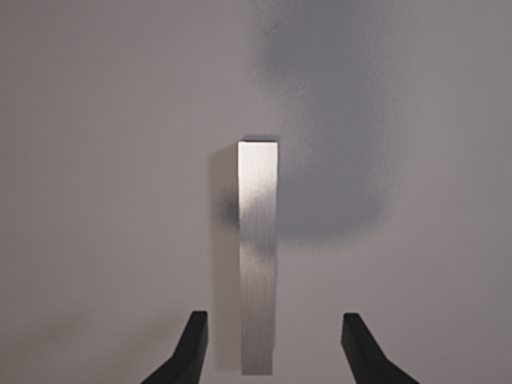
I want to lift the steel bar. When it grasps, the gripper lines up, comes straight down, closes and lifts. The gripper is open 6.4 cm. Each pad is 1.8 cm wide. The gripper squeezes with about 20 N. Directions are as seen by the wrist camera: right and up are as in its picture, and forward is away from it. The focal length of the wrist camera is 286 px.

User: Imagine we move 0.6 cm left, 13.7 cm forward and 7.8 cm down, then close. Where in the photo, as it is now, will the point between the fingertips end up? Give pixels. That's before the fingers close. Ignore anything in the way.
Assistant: (259, 341)

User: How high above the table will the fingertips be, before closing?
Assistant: 0.6 cm

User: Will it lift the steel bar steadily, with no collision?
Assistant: No.

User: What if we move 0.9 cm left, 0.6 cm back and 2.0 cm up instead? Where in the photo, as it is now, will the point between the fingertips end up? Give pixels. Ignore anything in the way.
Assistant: (255, 290)

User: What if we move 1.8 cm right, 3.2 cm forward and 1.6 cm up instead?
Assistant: (301, 276)

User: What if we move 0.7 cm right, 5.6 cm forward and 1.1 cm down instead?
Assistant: (279, 305)

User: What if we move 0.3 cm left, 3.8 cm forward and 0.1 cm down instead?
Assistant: (265, 300)

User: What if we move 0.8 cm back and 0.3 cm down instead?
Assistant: (276, 344)

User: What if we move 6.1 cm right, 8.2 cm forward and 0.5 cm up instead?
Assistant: (346, 271)

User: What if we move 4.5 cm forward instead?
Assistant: (270, 294)

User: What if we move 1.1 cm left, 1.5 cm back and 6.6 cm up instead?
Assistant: (251, 189)
